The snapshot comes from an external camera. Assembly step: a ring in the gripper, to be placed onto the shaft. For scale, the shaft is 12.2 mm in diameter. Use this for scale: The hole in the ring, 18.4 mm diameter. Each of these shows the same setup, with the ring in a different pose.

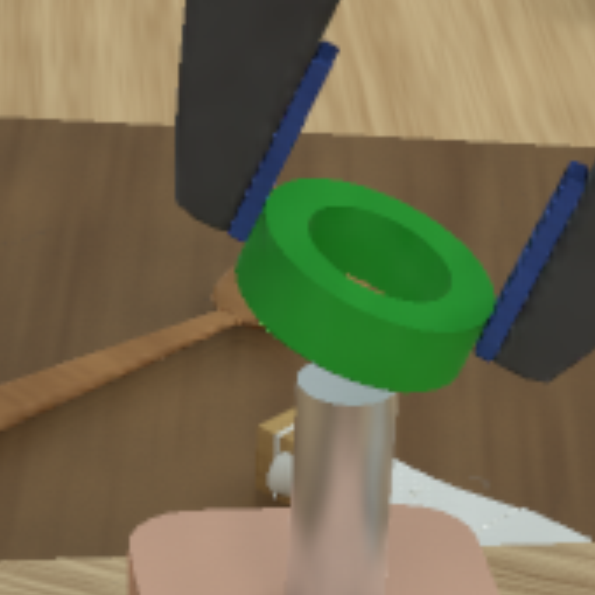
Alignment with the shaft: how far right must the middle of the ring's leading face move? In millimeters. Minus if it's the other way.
0
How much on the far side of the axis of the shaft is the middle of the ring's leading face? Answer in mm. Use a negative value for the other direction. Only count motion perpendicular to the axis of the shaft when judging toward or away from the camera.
-3
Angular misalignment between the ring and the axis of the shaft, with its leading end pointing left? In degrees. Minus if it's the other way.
21
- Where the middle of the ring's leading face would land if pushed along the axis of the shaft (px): (344, 394)
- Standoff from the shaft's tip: 11 mm

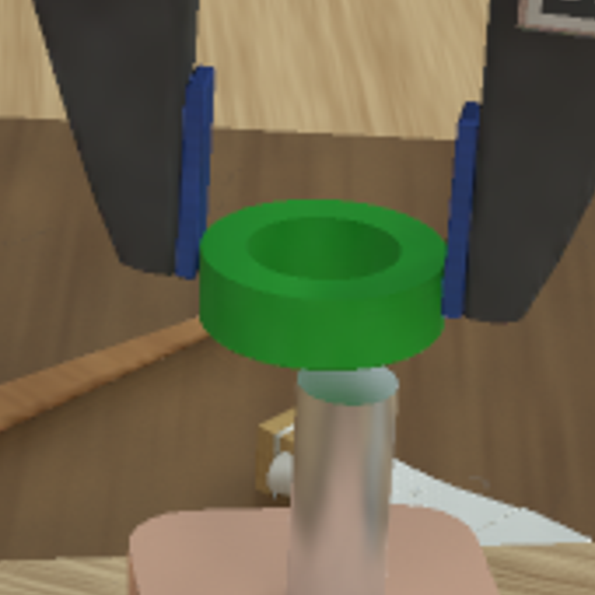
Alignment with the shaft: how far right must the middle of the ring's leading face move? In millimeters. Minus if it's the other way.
4
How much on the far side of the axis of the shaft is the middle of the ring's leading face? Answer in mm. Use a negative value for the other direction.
1
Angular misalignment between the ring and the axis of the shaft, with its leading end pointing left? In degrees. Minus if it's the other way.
-1
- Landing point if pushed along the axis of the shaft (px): (318, 376)
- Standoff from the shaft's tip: 8 mm

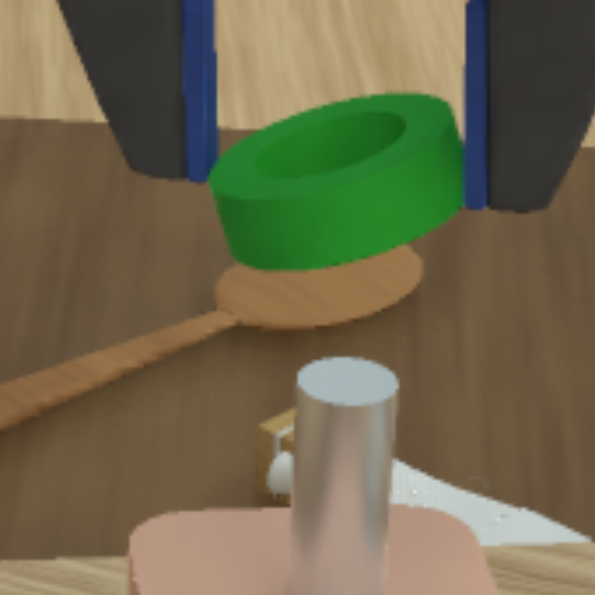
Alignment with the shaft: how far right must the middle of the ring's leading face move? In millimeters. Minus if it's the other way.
1
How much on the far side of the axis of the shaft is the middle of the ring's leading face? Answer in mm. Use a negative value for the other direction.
-6
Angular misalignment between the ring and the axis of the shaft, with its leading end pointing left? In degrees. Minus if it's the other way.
-19
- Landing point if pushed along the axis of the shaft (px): (340, 404)
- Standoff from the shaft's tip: 25 mm

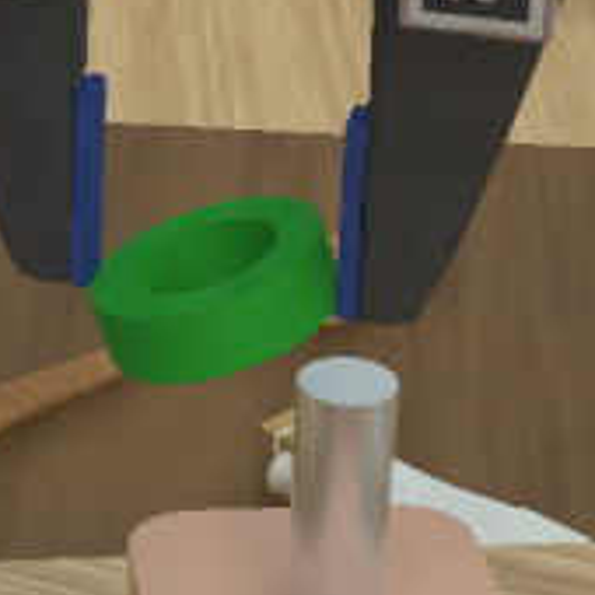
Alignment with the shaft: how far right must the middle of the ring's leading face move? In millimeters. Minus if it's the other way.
15
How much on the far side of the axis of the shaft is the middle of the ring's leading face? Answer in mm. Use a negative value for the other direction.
3
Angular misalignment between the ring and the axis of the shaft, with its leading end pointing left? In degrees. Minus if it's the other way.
-20
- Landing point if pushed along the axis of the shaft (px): (225, 364)
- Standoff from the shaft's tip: 6 mm

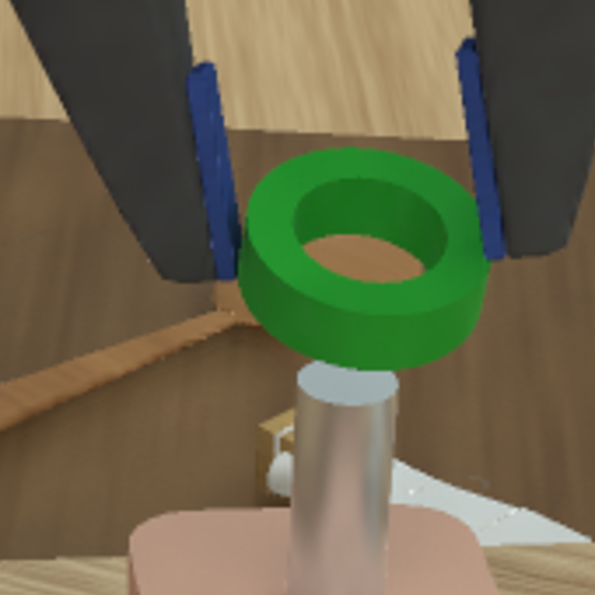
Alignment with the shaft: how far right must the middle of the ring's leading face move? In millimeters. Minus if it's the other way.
-1
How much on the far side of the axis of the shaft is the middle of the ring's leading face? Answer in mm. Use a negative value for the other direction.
2
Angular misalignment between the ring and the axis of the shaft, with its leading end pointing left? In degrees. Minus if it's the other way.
5
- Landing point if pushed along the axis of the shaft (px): (354, 375)
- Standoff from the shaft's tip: 12 mm

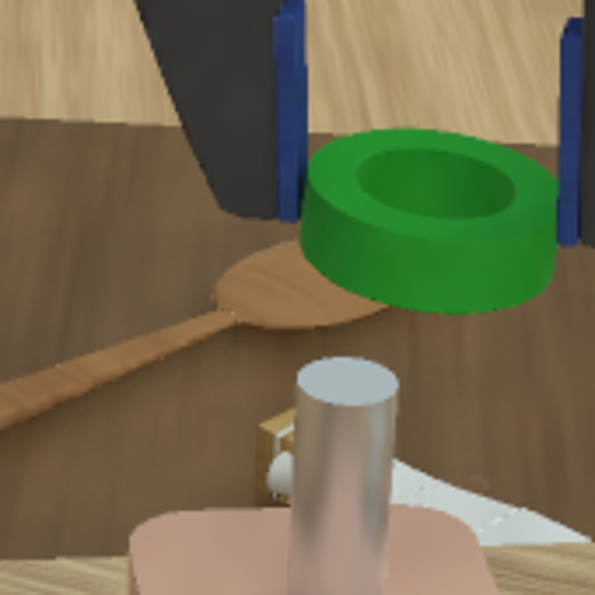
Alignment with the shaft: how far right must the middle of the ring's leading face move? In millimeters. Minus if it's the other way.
-8
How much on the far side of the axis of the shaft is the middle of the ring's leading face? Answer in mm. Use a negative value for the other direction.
-10
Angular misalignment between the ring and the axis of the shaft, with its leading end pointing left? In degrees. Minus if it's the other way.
3
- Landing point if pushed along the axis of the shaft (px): (414, 427)
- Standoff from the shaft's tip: 23 mm

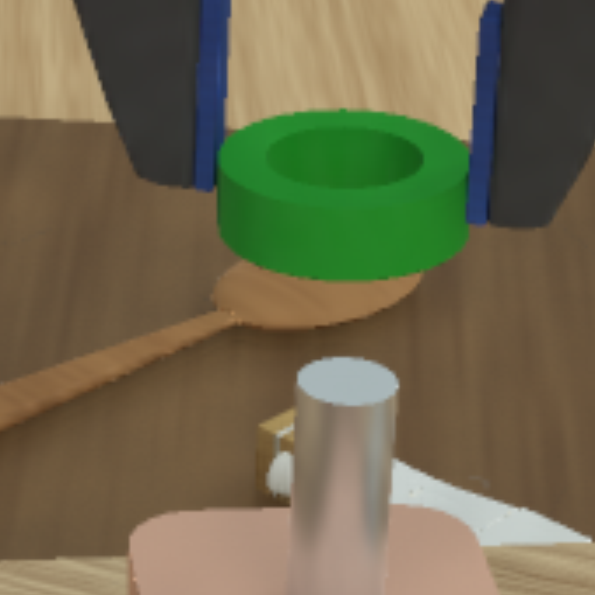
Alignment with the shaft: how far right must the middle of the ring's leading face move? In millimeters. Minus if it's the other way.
2
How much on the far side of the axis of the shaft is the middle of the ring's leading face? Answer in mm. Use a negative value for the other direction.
-4
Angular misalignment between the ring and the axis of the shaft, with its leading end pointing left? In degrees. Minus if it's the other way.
-2
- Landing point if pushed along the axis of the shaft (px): (333, 395)
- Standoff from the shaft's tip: 22 mm
